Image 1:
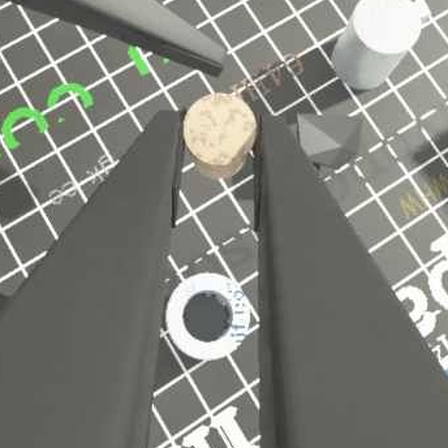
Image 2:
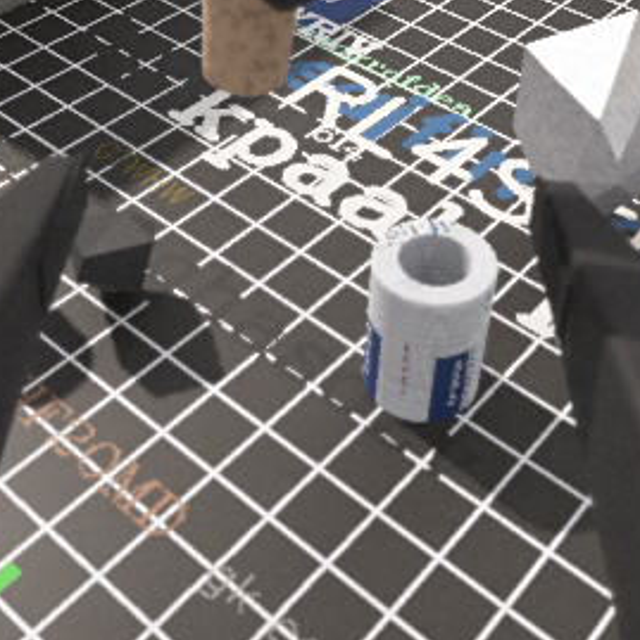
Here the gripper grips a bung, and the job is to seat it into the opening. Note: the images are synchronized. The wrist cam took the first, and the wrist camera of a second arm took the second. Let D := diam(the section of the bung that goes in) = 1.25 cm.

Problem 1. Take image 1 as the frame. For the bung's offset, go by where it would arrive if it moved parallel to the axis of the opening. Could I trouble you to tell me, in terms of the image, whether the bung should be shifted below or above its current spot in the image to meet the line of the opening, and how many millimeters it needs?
Below, 31.9 mm
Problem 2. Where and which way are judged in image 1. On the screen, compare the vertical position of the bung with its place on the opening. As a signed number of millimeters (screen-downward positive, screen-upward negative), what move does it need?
+31.9 mm
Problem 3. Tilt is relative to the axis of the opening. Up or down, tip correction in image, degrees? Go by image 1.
Down 4°
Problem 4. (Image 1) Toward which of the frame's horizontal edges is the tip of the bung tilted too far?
Toward the top edge
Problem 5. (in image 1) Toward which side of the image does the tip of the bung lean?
Right
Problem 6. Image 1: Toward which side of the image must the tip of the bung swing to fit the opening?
Left
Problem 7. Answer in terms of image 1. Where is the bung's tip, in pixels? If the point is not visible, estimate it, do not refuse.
[218, 152]
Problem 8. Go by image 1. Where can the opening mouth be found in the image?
[207, 315]
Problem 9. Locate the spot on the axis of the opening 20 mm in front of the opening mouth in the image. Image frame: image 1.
[211, 312]
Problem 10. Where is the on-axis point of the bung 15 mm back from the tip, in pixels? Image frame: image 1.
[219, 139]
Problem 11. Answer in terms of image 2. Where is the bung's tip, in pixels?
[245, 70]
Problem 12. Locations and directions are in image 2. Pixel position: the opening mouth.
[435, 259]
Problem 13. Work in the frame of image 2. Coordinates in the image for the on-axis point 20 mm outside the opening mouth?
[447, 166]
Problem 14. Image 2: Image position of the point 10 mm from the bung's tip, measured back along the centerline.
[249, 8]
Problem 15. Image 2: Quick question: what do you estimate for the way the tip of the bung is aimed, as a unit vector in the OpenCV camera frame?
[-0.11, 0.78, 0.62]
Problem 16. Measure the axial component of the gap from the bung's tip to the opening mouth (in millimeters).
43.3
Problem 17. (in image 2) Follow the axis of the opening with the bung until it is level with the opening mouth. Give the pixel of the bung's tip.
[248, 294]
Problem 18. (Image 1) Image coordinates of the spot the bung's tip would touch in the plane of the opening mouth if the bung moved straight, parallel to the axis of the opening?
[210, 189]
